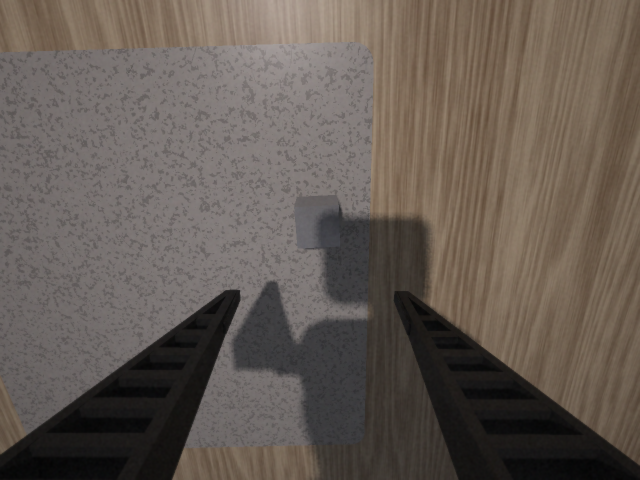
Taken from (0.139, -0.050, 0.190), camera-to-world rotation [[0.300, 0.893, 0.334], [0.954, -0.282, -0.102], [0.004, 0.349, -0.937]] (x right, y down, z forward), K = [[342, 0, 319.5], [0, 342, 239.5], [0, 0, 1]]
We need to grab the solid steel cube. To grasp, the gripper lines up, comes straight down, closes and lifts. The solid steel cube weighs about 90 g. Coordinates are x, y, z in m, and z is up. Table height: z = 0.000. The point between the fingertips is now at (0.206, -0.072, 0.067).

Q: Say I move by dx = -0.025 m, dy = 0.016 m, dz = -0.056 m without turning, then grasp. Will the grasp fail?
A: Yes

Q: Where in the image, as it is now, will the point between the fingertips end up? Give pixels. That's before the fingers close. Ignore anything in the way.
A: (332, 194)
